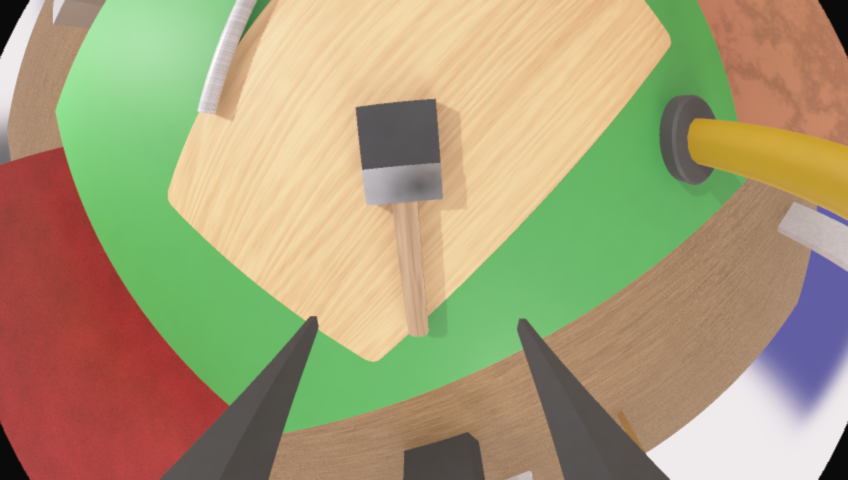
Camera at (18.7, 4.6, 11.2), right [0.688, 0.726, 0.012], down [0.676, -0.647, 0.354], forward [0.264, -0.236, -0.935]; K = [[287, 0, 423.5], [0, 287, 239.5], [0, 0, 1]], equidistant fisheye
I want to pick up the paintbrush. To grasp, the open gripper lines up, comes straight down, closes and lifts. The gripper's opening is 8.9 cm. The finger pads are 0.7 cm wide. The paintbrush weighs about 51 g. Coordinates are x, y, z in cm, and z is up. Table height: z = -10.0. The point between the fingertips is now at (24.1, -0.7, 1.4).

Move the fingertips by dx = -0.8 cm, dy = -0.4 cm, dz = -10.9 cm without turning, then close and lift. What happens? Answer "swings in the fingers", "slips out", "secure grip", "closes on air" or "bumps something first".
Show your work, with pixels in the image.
Open fingertips: (350, 233) and (465, 234)
Their height above the table: 0.5 cm
Way in: clear.
The fingers overlap it by 0.7 cm from their tips.
Width at the pads: 1.8 cm
Once gripped, the pads press on it about 5° from head-on.
Weight: about 51 g
Center of mass: (405, 201), 2.6 cm horizontally from the middle of where it's gripped
The pads can hold that.
Answer: secure grip
